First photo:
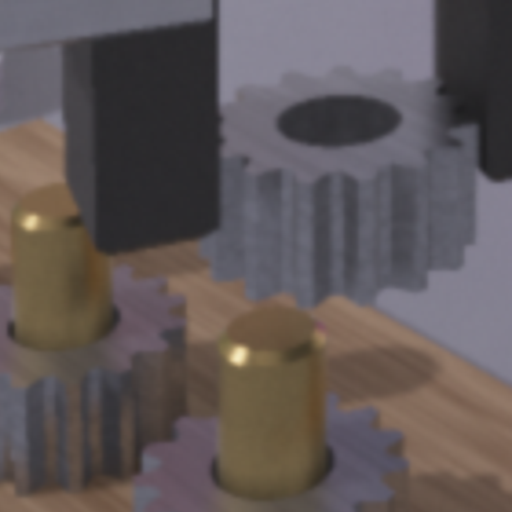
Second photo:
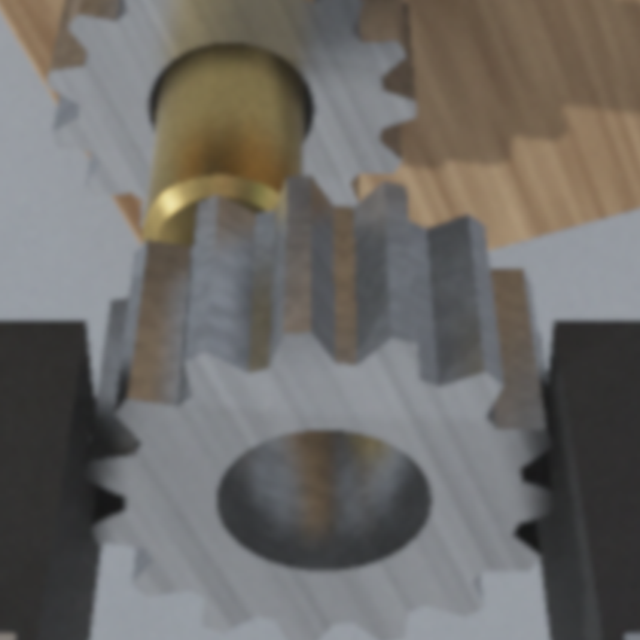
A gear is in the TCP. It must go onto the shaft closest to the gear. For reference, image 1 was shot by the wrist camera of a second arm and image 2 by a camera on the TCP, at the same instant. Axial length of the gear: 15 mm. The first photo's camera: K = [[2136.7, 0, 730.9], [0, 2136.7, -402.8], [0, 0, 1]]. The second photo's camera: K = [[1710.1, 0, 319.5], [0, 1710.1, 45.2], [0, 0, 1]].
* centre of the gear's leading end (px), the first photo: (339, 240)
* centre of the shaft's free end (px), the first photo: (271, 328)
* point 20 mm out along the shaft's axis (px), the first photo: (270, 170)
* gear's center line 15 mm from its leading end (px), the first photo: (339, 122)
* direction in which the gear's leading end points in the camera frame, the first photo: [-0.03, 0.98, 0.18]
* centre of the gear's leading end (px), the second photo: (323, 340)
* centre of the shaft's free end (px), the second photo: (222, 246)
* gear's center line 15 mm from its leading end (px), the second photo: (324, 500)
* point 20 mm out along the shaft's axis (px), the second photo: (209, 440)
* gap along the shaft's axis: 9.9 mm
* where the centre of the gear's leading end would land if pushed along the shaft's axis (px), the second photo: (323, 250)
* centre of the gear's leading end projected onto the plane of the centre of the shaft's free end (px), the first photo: (339, 316)
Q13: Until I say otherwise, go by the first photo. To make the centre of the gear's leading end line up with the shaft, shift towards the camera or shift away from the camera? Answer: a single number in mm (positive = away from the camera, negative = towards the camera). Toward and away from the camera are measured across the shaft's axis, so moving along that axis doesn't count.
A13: -1.7
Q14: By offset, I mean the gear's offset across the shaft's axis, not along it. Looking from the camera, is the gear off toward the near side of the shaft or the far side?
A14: Far side
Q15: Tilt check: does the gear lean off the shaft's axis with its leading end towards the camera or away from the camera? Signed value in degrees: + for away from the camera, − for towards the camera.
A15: 0
